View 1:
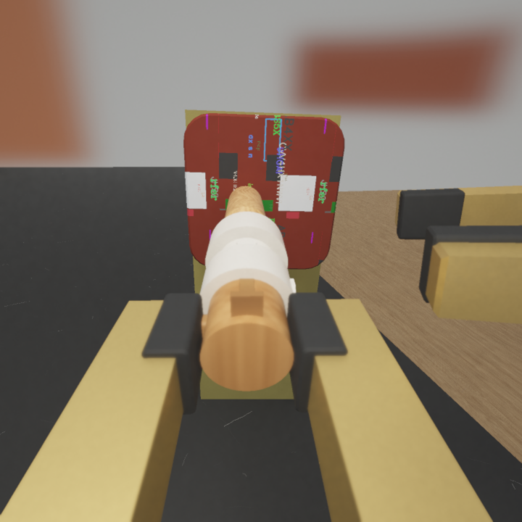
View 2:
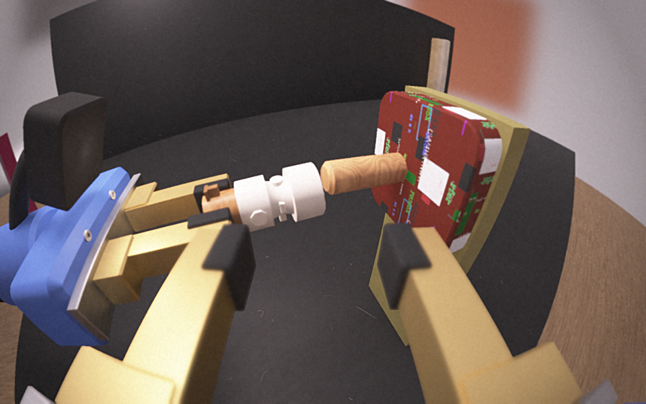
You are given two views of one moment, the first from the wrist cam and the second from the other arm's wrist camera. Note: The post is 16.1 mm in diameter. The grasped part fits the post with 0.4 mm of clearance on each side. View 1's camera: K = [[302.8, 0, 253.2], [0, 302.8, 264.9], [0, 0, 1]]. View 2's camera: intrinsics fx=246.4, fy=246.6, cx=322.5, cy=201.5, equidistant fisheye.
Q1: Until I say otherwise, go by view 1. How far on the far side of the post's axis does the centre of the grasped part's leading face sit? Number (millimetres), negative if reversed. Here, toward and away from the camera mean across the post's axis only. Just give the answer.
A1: 4.4
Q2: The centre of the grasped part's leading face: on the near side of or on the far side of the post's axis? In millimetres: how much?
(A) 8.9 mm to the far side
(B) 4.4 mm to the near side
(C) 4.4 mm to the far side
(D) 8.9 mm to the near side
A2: C
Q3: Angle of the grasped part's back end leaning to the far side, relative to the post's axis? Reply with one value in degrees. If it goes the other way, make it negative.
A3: 4.2
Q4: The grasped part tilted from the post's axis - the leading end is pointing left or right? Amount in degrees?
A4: right, 0.4°
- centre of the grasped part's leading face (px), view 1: (246, 246)
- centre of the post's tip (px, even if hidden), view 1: (245, 230)
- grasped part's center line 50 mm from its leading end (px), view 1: (247, 351)
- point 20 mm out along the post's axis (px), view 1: (245, 251)
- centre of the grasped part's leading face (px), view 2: (316, 188)
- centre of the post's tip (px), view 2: (324, 178)
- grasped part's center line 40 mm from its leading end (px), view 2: (233, 209)
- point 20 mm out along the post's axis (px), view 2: (283, 185)
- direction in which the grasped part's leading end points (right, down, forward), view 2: [0.94, -0.24, 0.24]
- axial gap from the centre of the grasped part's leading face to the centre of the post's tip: 4.4 mm
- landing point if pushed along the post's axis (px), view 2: (324, 187)
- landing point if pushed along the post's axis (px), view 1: (246, 242)
